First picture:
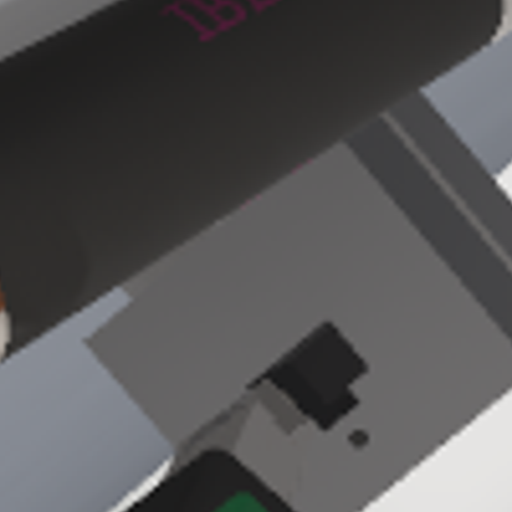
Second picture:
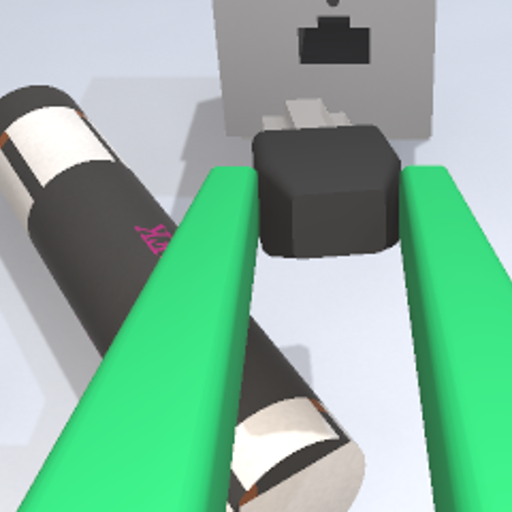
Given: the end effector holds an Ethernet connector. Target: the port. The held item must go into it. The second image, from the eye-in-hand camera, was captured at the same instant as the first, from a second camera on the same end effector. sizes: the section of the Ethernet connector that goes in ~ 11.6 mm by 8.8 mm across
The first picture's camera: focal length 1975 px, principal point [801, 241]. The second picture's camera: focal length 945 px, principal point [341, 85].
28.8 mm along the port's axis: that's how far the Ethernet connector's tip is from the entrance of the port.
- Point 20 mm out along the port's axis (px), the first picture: [245, 418]
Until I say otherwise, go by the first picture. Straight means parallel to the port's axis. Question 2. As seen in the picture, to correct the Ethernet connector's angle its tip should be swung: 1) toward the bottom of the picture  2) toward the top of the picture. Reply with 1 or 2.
1
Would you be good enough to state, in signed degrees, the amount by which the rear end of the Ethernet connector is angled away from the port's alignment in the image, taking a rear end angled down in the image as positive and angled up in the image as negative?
+21°
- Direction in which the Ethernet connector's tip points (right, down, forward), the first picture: [0.02, -0.48, 0.88]
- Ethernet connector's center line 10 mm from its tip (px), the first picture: [220, 495]
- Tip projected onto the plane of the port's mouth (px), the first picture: [339, 372]
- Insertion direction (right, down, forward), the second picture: [0.04, -0.53, 0.85]
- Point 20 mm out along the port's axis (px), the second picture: [328, 111]
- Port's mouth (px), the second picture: [334, 45]
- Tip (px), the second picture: [303, 136]
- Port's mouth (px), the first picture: [308, 377]
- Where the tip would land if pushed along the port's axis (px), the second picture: [315, 37]
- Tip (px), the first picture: [249, 432]
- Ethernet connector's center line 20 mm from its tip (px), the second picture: [323, 184]
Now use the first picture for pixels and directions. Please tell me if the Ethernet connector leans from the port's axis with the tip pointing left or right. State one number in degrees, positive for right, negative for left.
-2
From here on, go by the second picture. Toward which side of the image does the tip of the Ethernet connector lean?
Left
